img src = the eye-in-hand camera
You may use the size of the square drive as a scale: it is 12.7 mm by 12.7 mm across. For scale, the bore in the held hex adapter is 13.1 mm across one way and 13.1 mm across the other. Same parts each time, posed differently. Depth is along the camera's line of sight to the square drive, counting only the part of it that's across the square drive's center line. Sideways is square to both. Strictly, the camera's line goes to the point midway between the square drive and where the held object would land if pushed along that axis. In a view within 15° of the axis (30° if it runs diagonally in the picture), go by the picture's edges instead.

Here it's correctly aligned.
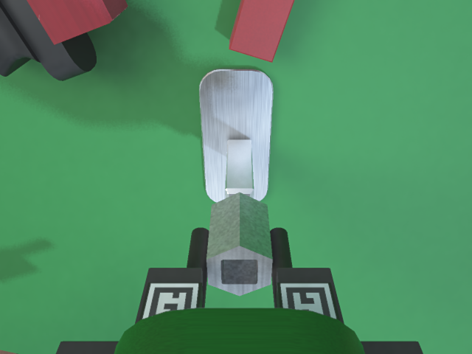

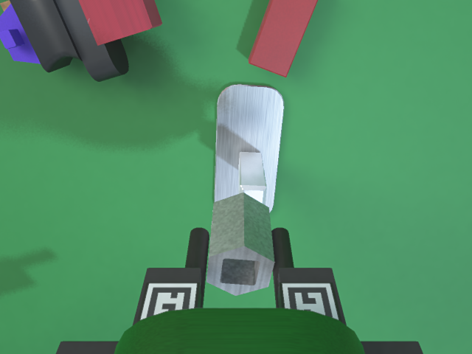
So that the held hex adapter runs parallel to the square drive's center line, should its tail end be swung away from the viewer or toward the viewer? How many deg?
toward, 10 degrees
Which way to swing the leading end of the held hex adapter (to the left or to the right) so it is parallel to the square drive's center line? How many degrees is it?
left, 1 degree
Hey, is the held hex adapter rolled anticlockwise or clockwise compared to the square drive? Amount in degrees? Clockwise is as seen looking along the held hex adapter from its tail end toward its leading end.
clockwise, 4 degrees
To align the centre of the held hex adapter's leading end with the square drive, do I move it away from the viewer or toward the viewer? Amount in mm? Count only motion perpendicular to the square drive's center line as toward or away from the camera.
away, 2.2 mm
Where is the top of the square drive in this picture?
(252, 199)
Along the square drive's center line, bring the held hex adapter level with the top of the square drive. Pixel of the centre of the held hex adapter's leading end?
(239, 195)

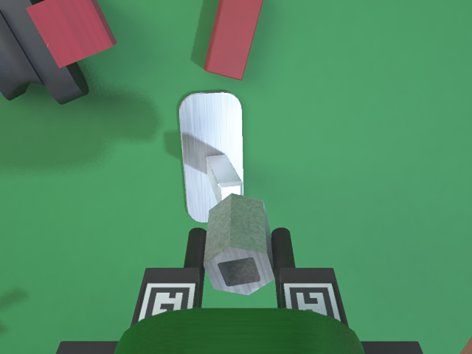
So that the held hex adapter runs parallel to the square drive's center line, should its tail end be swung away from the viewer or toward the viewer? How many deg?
toward, 8 degrees
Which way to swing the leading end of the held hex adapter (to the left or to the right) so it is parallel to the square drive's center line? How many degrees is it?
left, 16 degrees
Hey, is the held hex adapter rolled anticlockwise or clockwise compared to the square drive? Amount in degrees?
anticlockwise, 14 degrees
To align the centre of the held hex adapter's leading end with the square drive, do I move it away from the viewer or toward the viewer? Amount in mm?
away, 4.2 mm
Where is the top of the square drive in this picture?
(231, 195)
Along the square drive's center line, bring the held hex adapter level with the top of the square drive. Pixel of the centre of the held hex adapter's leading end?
(226, 188)

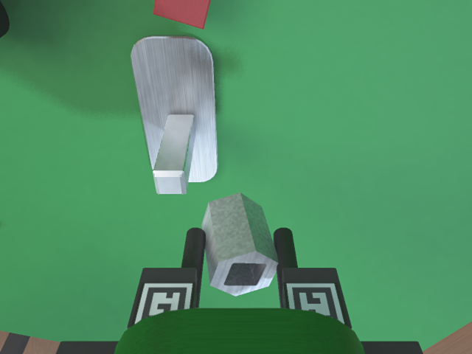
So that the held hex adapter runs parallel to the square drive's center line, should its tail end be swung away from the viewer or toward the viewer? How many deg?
away, 2 degrees
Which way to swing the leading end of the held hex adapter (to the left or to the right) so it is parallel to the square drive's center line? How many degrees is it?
right, 10 degrees
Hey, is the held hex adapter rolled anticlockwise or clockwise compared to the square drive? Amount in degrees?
clockwise, 16 degrees
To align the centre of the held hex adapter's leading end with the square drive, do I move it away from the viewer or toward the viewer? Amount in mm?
toward, 8.6 mm
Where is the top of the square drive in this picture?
(169, 185)
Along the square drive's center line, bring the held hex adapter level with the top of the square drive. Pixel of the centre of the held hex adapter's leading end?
(231, 207)

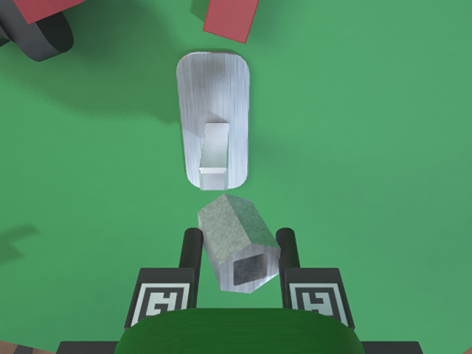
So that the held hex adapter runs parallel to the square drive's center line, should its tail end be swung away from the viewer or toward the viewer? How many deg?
away, 2 degrees
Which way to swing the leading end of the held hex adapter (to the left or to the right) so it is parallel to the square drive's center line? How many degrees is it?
right, 20 degrees
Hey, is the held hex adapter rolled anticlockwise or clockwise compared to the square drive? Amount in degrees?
0 degrees
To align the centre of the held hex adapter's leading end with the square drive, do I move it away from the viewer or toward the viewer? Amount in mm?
toward, 5.4 mm
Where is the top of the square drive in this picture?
(213, 181)
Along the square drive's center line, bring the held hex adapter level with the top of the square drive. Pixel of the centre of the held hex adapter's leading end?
(225, 192)

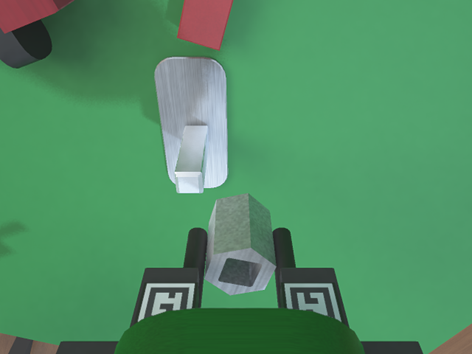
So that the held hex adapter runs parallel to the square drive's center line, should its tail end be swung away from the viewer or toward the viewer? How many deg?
away, 1 degree
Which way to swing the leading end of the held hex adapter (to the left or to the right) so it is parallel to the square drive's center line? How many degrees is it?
right, 1 degree
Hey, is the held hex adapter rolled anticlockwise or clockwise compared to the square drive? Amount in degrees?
clockwise, 16 degrees
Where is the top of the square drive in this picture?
(188, 185)
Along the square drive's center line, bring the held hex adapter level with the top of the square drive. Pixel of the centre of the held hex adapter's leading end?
(239, 185)

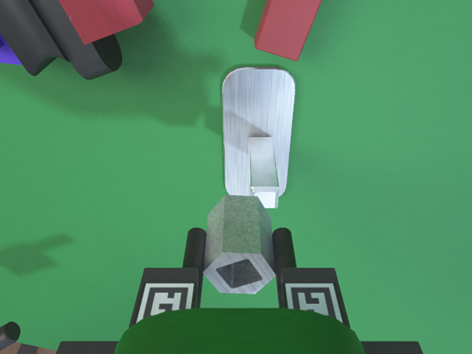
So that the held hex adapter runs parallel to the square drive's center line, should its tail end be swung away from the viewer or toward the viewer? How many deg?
toward, 2 degrees
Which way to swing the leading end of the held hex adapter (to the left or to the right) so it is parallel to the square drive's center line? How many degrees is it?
0 degrees
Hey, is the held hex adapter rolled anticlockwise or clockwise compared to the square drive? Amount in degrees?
anticlockwise, 26 degrees
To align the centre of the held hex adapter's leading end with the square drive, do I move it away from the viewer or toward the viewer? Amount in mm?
away, 2.2 mm
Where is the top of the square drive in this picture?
(264, 200)
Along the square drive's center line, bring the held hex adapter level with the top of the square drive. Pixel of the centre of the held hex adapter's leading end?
(239, 197)

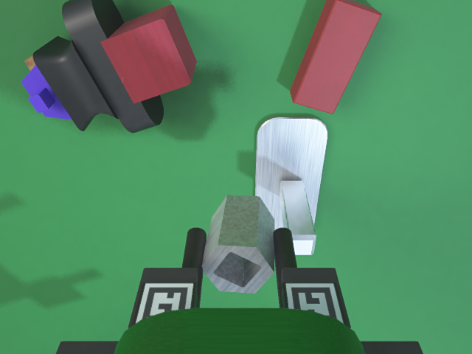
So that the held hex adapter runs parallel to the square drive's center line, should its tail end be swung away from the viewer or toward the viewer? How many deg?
away, 3 degrees
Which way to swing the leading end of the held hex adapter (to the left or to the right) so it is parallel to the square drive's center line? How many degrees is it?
left, 4 degrees
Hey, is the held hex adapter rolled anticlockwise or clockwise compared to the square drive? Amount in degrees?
clockwise, 30 degrees
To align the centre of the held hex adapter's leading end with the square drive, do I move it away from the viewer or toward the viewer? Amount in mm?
away, 25.2 mm
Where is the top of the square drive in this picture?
(301, 247)
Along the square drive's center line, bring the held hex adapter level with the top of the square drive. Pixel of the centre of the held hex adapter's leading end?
(243, 211)
